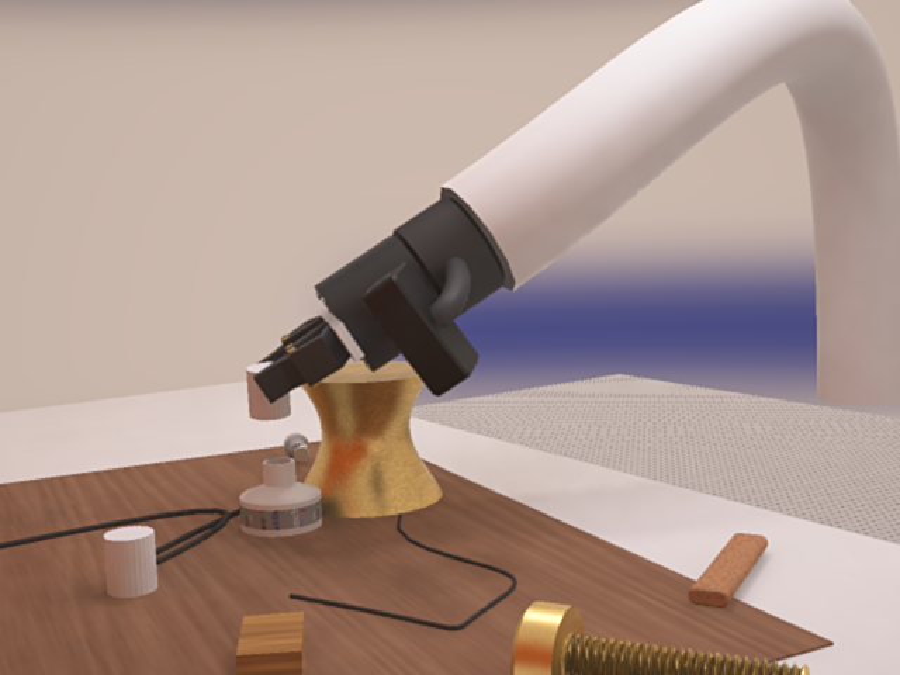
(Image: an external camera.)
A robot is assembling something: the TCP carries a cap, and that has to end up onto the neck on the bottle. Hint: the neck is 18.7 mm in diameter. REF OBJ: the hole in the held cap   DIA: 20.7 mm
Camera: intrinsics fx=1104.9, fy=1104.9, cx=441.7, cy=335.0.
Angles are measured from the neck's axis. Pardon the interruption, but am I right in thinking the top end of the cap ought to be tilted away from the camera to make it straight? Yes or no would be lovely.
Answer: Yes

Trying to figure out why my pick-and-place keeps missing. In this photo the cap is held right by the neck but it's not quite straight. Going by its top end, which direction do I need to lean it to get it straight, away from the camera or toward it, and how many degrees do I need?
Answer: Away from the camera, 6°

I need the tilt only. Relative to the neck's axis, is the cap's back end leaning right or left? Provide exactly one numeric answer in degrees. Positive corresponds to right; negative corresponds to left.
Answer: -1

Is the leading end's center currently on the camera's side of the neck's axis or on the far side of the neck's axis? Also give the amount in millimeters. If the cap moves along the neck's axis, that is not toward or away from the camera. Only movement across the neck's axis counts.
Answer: Hard to tell from this view: somewhere between 8 mm to the camera's side and 8 mm to the far side. I'd look again from closer, or from another side.

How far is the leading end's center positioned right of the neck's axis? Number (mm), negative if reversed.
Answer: -3

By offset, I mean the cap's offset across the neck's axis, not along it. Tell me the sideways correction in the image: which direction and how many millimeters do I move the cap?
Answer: Right, 3 mm

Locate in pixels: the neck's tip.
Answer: (278, 461)

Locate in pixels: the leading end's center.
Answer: (270, 414)

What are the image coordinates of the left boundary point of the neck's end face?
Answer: (262, 462)

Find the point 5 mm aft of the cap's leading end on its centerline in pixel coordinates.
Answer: (269, 406)

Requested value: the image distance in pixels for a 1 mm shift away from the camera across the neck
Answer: 0.4

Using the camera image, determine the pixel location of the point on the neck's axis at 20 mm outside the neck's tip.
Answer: (276, 427)

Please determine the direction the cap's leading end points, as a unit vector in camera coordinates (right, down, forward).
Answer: [0.03, 0.97, 0.23]

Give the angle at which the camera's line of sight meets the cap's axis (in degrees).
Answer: 73 degrees

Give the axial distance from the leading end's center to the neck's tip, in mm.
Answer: 27 mm

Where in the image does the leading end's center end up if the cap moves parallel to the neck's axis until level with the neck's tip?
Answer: (272, 459)
